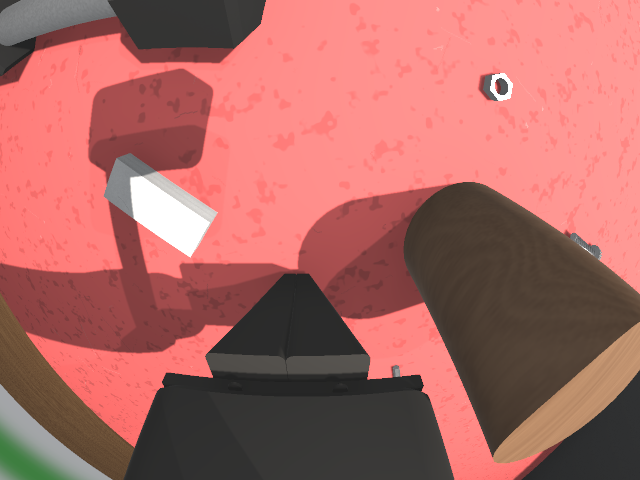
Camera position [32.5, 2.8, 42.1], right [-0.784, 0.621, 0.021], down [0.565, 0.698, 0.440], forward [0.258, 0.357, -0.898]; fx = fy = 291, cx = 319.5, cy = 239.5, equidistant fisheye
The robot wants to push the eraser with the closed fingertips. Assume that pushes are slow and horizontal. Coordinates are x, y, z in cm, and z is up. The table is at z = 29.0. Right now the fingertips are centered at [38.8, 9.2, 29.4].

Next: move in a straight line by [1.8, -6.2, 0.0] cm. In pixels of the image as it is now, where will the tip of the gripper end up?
[190, 222]

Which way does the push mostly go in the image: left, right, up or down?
left

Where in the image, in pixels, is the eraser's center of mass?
[157, 203]

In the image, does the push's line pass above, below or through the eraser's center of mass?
Through it

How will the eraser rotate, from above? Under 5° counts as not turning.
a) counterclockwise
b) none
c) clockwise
b

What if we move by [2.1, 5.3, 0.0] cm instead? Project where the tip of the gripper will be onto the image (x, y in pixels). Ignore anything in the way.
[327, 353]

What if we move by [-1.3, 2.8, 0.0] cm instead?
[347, 304]

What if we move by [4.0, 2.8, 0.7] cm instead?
[278, 354]

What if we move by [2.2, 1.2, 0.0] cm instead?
[283, 318]
